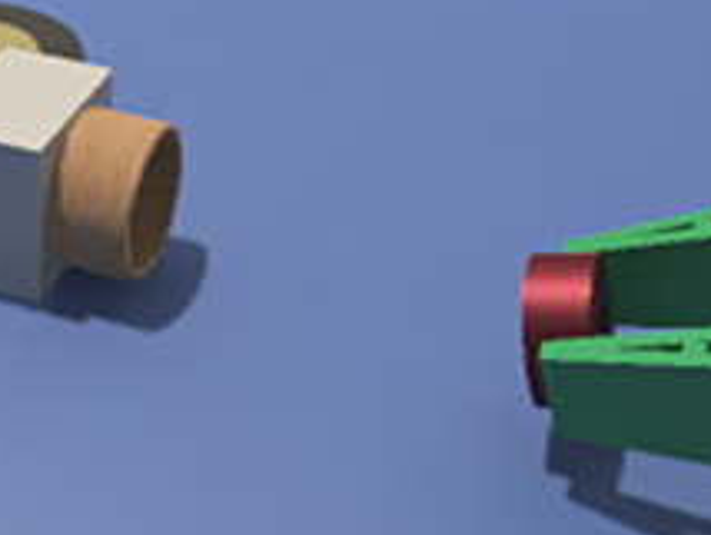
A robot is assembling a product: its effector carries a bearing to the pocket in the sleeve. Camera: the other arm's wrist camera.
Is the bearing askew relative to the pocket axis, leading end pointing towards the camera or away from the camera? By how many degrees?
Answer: away, 10.7°
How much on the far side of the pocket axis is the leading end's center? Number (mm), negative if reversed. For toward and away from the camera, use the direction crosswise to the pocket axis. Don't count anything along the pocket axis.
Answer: -6.7
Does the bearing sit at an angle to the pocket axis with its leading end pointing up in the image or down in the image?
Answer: down
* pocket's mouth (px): (155, 204)
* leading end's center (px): (537, 330)
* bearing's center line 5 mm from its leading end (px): (571, 330)
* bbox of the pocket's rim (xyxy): [130, 136, 180, 271]
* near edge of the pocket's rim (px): (136, 198)
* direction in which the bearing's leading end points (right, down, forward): [-0.88, 0.05, 0.47]
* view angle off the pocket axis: 74.0°
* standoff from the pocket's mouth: 65.9 mm
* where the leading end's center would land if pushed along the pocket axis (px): (138, 228)
